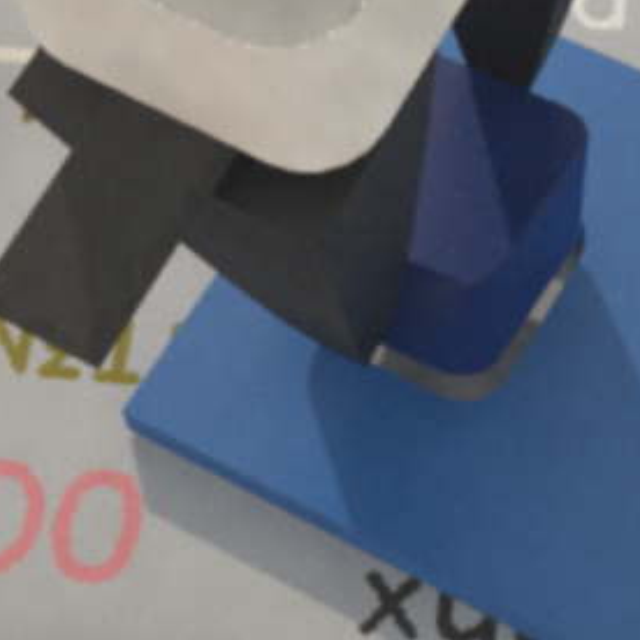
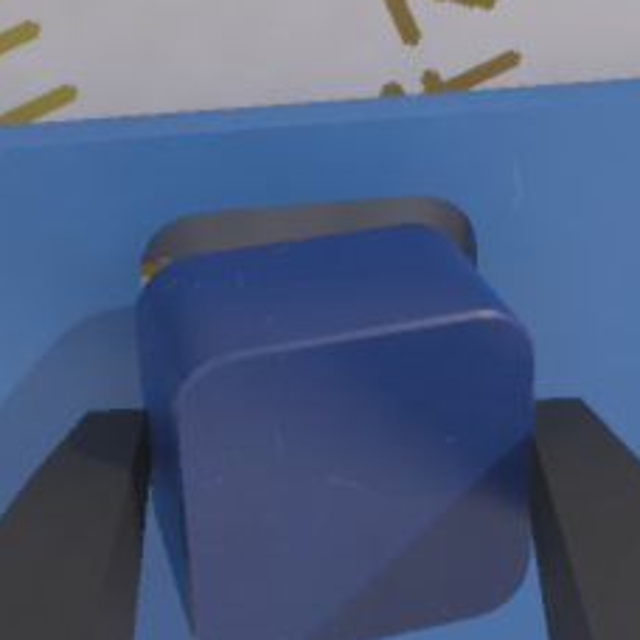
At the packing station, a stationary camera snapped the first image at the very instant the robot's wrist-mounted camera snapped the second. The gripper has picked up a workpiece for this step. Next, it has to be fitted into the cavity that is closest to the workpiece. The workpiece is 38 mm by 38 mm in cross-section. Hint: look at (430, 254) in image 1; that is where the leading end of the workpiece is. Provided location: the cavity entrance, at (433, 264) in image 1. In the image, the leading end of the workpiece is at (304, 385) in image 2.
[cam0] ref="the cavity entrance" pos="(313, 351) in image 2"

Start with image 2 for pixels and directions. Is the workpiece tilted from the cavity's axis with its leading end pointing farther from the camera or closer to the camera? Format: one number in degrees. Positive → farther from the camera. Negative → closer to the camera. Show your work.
Leading end at (304, 385)
20 mm back along its center line: (354, 478)
If it were straight, that would be at (327, 489)
The difference has a component of 2.9 px closer to the camera
At about 7.78 px/mm, that's 2.9 / 7.78 = 0.4 mm
Its tail end leans asin(0.4 / 20) = 1° that way, so its leading end points farther from the camera
So: 1
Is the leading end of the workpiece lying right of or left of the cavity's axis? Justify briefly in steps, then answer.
Leading end at (304, 385), cavity at (313, 351)
Gap along the axis ≈ 6.1 mm
Pushed straight in, it lands at (298, 357)
Its miss has a component of 15.8 px left
Scale that way ≈ 8.31 px/mm
Offset = 15.8 / 8.31 = 1.9 mm
So: Left
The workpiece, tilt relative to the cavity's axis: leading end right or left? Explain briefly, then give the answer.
Leading end at (304, 385)
20 mm back along its center line: (354, 478)
If it were straight, that would be at (327, 489)
The difference has a component of 28.4 px right
At about 9.56 px/mm, that's 28.4 / 9.56 = 3.0 mm
Its tail end leans asin(3.0 / 20) = 9° that way, so its leading end points left
So: Left
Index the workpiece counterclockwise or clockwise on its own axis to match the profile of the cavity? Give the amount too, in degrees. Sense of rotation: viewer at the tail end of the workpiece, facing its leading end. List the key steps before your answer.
Across its leading end, its midline runs from (148, 412) to (453, 358)
Matched to the cavity, that would run from (148, 412) to (453, 358)
So it's rolled about 0°
So: 0 degrees
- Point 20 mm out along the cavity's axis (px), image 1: (429, 197)
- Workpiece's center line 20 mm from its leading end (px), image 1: (430, 170)
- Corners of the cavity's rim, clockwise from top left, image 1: (387, 122), (602, 220), (483, 417), (261, 308)
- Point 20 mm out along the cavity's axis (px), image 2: (336, 448)
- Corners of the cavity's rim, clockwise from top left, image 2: (134, 217), (478, 189), (472, 471), (160, 503)
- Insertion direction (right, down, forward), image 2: [-0.14, -0.42, 0.90]
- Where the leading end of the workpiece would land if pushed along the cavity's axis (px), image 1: (431, 274)
